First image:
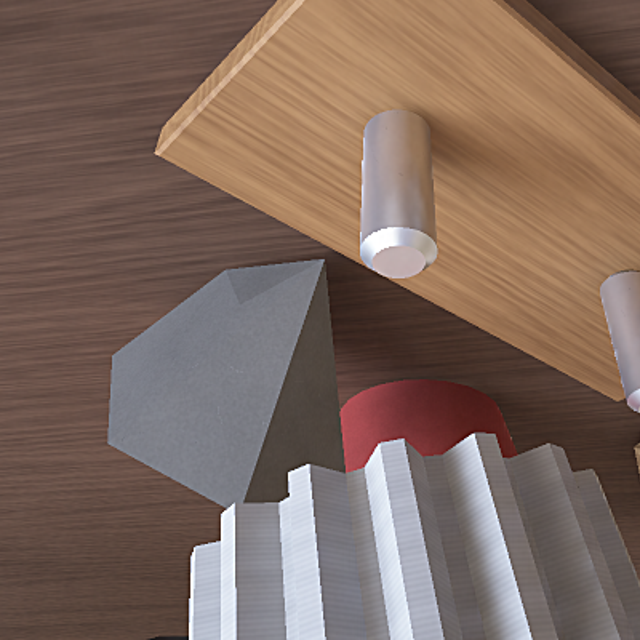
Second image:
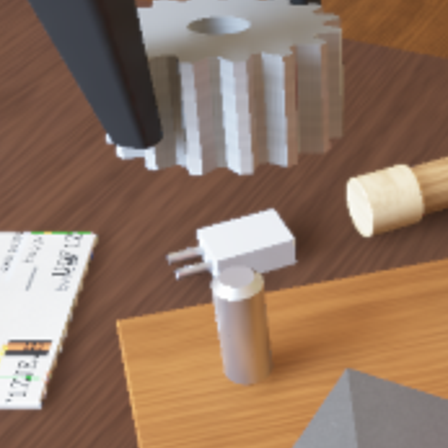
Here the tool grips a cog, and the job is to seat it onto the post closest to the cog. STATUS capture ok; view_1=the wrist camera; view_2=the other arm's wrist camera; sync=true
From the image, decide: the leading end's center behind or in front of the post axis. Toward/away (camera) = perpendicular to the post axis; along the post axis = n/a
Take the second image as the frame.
in front
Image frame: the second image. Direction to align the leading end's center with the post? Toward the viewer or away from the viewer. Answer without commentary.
away
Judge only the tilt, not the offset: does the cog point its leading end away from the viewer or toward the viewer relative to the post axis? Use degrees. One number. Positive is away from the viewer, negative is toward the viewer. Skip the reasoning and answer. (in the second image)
-11
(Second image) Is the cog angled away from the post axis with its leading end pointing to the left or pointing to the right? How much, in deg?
left, 3°
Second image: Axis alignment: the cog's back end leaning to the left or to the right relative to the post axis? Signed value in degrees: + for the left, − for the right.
-3
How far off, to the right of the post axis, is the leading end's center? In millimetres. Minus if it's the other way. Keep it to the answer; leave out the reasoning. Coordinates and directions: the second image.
2
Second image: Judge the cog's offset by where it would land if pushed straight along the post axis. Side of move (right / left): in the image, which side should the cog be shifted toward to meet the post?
Left
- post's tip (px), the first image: (398, 262)
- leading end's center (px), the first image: (402, 546)
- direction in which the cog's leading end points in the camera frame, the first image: [-0.16, -0.64, 0.75]
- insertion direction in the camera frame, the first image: [0.00, -0.71, 0.70]
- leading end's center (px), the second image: (226, 129)
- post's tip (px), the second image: (236, 276)
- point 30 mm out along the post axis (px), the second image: (222, 171)
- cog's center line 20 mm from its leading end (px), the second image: (219, 36)
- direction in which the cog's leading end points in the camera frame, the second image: [0.00, 0.84, 0.55]
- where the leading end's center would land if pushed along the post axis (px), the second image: (245, 280)
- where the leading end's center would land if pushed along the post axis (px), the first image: (398, 272)
